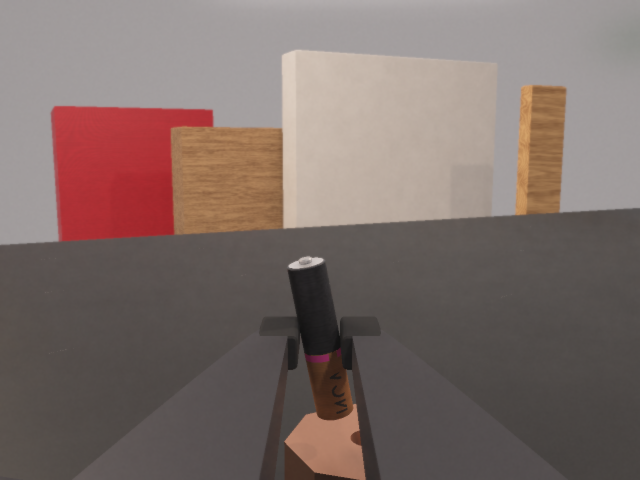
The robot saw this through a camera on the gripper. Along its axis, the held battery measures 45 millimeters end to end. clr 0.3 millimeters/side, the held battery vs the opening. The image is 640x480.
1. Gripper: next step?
Swing the held battery's tail end 10.4° to the right and 4.1° further from the camera, pivoting on its tip. Shift the held battery 9.8 mm to the right and 4.4 mm further from the camera. Then guide it straight in.
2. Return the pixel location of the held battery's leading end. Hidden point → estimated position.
(335, 411)
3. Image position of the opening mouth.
(369, 438)
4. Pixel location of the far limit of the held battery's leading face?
(335, 403)
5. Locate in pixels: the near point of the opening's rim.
(369, 447)
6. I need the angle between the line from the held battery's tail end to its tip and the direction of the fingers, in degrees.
86.5°
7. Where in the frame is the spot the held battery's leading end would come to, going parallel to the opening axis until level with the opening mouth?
(335, 444)
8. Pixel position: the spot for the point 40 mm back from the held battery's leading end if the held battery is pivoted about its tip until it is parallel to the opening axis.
(335, 272)
